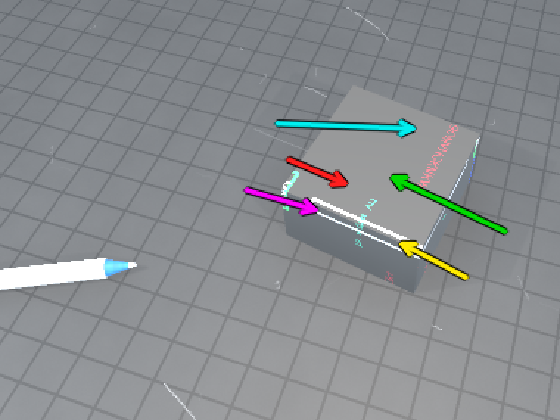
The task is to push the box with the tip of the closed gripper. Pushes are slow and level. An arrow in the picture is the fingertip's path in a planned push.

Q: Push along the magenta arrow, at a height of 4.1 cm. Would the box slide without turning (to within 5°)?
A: No
